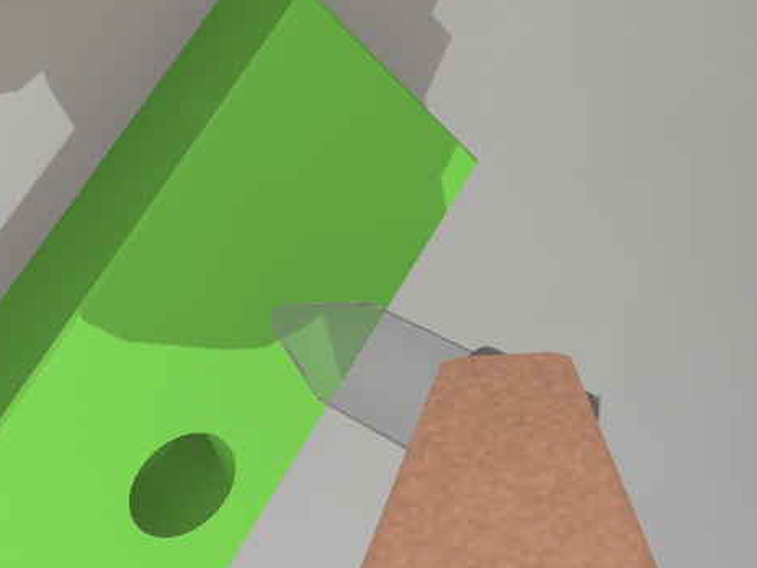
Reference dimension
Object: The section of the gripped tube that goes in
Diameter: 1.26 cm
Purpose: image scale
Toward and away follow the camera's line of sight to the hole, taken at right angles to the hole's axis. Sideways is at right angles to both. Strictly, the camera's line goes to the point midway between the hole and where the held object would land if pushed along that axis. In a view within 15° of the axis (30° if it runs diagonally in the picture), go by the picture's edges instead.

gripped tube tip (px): (278, 316)
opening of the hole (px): (184, 485)
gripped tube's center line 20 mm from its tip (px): (410, 384)
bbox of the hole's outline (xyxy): [129, 432, 235, 537]
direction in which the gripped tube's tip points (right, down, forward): [-0.83, -0.33, 0.45]
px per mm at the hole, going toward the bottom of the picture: 8.4
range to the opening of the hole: 12.5 cm
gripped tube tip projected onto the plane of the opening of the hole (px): (237, 291)
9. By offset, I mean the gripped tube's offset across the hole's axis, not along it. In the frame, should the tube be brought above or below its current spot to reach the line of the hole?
Below
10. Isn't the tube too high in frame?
Yes
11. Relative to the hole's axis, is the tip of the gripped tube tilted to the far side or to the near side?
near side
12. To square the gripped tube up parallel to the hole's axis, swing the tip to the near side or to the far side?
far side
